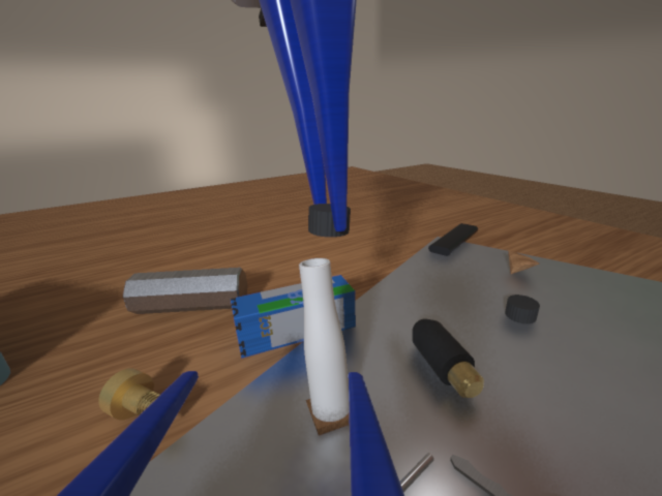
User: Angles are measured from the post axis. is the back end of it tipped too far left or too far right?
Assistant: right
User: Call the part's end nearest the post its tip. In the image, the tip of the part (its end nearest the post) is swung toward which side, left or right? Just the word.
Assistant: left
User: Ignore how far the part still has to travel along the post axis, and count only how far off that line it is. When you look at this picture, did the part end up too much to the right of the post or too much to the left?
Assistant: right
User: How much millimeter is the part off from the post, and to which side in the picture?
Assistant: 8 mm to the right
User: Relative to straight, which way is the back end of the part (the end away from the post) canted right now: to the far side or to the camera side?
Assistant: Camera side
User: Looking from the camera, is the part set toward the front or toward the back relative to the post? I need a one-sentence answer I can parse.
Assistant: It is set toward the back.
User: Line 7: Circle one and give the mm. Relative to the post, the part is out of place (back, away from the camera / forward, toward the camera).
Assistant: Back, away from the camera, 13 mm
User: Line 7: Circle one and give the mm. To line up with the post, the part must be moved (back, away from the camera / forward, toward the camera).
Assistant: Forward, toward the camera, 13 mm
